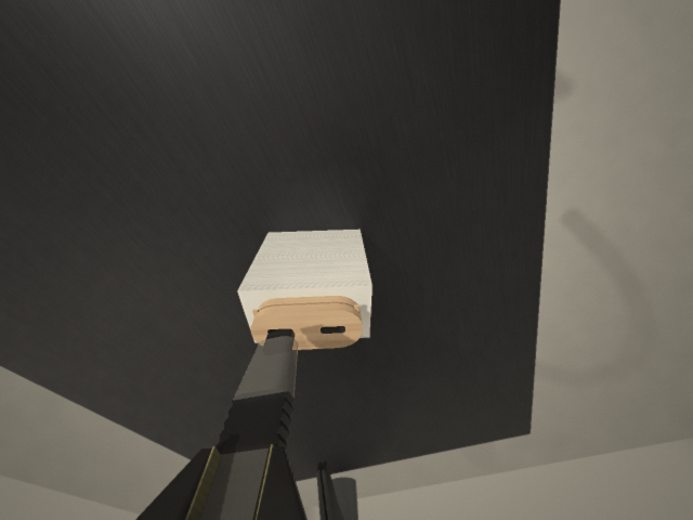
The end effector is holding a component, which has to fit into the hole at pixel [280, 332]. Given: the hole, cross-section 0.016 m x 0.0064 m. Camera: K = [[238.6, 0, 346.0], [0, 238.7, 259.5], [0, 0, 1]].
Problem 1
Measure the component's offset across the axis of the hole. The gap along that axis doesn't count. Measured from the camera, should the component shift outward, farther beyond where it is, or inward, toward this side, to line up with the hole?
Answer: Outward
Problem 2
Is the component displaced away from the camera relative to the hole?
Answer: No
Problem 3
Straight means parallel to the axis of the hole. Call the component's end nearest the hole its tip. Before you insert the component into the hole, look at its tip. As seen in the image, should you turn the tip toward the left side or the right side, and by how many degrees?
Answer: The left side, 2 degrees
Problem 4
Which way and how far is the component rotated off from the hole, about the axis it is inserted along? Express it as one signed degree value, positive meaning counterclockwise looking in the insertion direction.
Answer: +14°
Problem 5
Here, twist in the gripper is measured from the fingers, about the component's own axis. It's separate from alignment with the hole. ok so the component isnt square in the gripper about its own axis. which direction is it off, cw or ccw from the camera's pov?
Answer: ccw
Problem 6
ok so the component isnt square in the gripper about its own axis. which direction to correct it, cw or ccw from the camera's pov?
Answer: cw
